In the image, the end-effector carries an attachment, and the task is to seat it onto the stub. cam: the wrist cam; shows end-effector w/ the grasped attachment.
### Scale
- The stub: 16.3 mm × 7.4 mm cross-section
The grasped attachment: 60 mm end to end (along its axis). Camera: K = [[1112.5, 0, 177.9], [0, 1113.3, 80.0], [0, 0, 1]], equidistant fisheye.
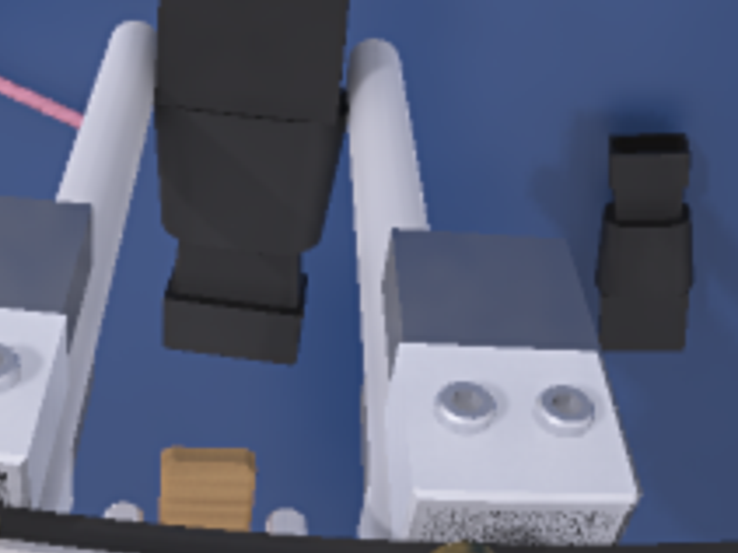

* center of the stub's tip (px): (209, 455)
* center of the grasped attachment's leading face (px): (233, 336)
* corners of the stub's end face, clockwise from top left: (172, 446), (246, 448), (246, 463), (172, 461)
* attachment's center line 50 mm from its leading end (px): (256, 28)
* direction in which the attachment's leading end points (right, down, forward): [-0.04, 0.92, 0.40]
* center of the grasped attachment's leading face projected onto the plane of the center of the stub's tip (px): (221, 476)
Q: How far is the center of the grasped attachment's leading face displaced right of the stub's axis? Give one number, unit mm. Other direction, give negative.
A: 2
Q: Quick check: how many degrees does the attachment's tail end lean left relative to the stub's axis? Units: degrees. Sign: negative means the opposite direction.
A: 0
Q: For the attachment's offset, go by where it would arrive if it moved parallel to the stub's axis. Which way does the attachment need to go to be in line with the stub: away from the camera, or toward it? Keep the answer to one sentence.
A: It needs to go away from the camera.
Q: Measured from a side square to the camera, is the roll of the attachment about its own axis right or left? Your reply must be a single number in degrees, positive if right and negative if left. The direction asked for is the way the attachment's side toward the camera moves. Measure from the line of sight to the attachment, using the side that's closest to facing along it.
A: -5
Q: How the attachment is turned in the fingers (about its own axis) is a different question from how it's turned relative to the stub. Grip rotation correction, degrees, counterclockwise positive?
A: +5°
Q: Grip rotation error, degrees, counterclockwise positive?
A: -5°
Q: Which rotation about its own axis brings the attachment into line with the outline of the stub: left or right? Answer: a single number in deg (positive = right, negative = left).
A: 10
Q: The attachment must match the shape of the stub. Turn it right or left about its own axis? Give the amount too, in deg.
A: right, 10 degrees
